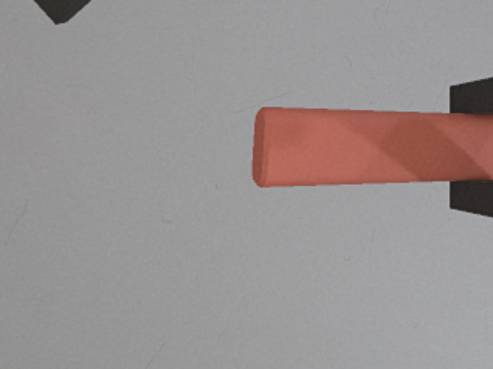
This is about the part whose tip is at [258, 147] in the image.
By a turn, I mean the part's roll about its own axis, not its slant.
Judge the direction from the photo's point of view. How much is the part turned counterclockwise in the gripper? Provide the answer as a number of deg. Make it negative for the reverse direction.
-9
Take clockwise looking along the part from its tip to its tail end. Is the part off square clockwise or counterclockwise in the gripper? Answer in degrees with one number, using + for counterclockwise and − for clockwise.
-9
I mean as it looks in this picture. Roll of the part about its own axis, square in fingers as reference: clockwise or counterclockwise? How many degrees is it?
clockwise, 9°
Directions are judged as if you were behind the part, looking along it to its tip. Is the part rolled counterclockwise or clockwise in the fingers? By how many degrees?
counterclockwise, 9°
